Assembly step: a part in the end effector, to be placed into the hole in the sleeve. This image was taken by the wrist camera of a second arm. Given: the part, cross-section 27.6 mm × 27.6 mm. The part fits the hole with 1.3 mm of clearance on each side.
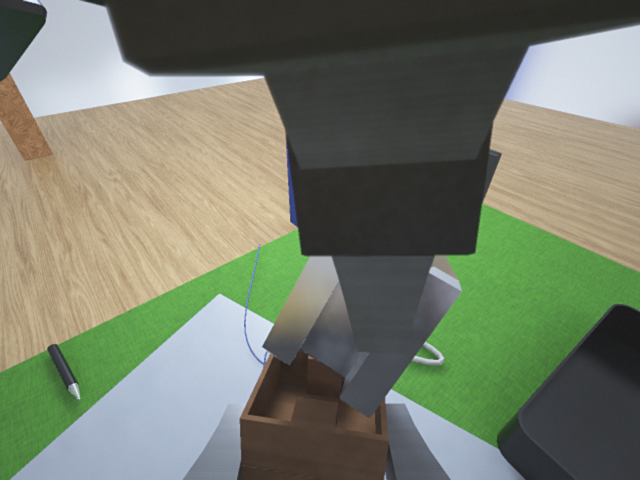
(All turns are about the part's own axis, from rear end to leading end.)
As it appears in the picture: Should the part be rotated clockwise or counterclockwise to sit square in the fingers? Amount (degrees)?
13° counterclockwise
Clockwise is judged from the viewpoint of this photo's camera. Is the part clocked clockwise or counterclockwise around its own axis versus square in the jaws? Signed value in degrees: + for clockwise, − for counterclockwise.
13
